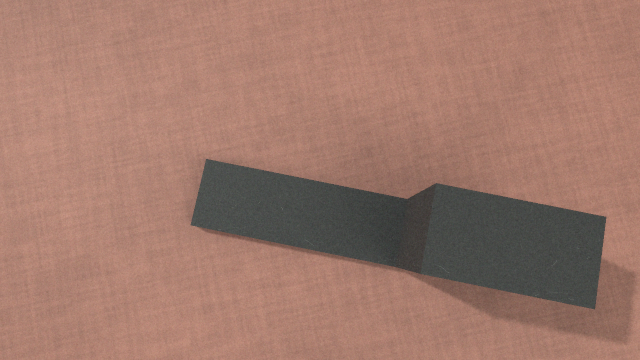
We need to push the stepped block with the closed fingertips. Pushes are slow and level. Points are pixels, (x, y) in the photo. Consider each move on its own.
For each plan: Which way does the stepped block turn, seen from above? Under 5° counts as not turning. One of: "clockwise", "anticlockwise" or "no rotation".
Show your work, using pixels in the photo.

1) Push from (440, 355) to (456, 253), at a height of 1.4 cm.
Center of mass: (444, 238)
Looking along the push, its line passes 1.0 cm right of the center of mass.
Pushing on the right turns it counterclockwise.
Answer: anticlockwise

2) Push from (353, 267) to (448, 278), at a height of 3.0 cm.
Center of mass: (444, 238)
Looking along the push, its line passes 1.6 cm right of the center of mass.
Pushing on the right turns it counterclockwise.
Answer: anticlockwise
